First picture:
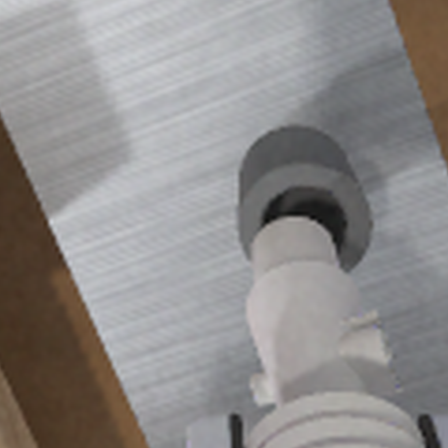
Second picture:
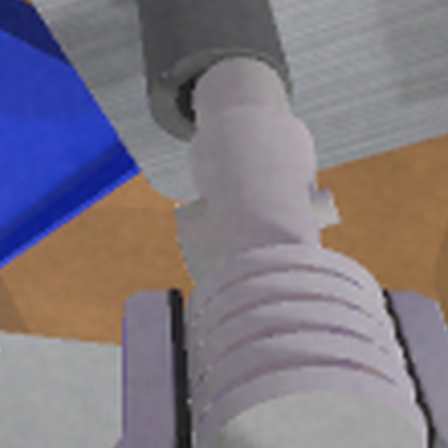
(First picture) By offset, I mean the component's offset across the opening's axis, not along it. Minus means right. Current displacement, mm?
2.8 mm

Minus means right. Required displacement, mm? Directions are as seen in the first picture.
-2.8 mm

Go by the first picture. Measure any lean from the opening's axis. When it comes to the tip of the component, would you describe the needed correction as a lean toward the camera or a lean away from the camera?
Away

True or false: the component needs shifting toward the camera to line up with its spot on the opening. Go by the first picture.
True

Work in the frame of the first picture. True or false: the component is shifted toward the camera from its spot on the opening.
False

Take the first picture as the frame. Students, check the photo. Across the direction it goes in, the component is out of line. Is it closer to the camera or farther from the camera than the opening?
Farther
